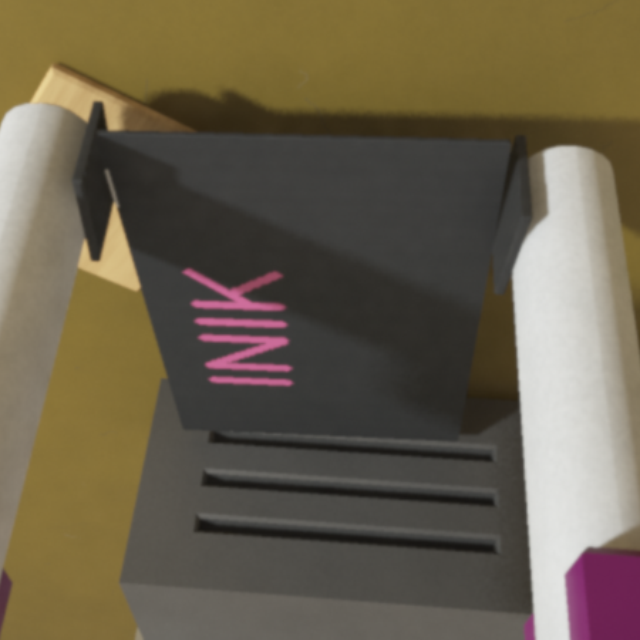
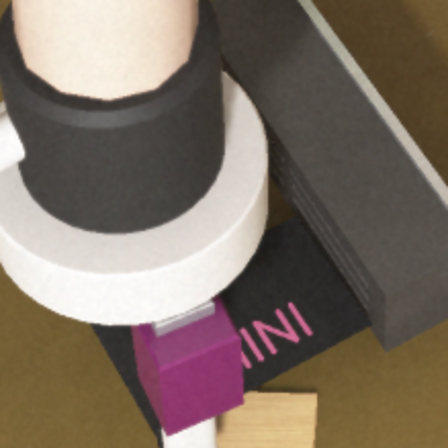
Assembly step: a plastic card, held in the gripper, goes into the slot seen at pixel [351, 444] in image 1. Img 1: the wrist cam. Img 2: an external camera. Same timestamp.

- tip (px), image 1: [319, 434]
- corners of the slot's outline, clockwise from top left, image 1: [213, 429], [493, 448], [493, 459], [211, 440]
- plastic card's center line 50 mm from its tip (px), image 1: [310, 291]
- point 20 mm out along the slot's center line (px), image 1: [353, 392]
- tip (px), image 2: [333, 269]
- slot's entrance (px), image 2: [329, 252]
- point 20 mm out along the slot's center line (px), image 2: [282, 277]
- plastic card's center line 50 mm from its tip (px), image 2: [213, 331]
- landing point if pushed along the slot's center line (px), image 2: [338, 266]
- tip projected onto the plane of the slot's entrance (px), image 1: [319, 439]

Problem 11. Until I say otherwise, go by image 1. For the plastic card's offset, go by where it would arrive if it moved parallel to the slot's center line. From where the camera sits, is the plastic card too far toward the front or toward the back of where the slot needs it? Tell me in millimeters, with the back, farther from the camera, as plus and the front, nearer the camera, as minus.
+1 mm

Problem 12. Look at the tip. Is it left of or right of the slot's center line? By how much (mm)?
left, 6 mm

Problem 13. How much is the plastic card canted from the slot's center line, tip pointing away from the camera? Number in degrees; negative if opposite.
+2.2

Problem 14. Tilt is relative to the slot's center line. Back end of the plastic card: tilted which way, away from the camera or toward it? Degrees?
Toward the camera, 2.2°

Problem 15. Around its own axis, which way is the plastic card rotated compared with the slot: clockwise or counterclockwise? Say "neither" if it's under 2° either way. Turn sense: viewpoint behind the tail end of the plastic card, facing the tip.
neither

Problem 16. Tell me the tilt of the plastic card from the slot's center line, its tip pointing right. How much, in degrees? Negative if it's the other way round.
+1.2
